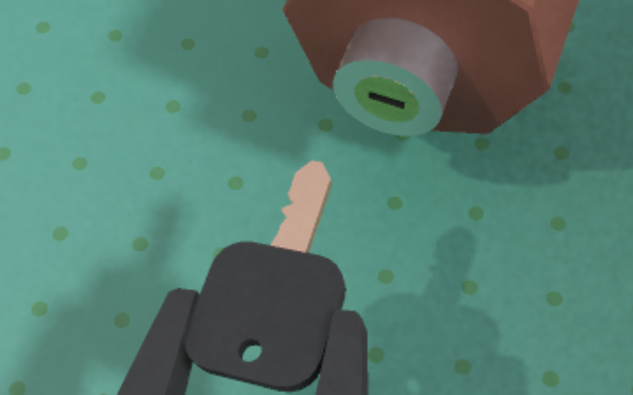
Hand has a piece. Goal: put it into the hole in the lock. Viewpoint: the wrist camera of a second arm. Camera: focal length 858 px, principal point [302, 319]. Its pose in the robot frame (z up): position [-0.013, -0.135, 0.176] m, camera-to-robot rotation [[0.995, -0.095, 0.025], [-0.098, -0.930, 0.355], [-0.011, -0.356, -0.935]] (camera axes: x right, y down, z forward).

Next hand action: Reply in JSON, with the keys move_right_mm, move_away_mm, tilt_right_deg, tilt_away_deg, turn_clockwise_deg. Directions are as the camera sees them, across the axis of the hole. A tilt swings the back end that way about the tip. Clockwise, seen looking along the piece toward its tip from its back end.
{"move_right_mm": 7.1, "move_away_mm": 0.3, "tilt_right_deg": -4, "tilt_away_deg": -1, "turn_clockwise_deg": 11}
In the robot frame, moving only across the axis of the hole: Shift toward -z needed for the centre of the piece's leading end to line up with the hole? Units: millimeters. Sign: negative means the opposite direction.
1.5
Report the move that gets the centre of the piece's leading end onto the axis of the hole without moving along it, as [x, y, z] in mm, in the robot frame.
[6.2, -3.1, -1.5]
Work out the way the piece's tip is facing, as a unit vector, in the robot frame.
[0.39, 0.92, 0.02]
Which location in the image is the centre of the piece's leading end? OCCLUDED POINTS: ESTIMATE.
[317, 164]
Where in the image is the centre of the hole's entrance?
[386, 100]
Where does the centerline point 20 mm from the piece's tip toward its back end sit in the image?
[284, 260]
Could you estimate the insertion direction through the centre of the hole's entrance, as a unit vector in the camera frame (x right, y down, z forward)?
[0.36, -0.87, 0.33]
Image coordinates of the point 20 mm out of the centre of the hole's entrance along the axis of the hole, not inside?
[351, 186]
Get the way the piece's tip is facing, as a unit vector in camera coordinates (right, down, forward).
[0.30, -0.90, 0.32]
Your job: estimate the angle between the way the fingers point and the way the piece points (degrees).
5
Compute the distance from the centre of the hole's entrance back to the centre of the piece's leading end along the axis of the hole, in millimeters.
18.7
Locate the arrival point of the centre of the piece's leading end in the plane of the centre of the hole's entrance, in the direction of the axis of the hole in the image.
[352, 84]
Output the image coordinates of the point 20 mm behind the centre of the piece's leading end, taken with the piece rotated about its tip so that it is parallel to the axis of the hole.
[277, 257]
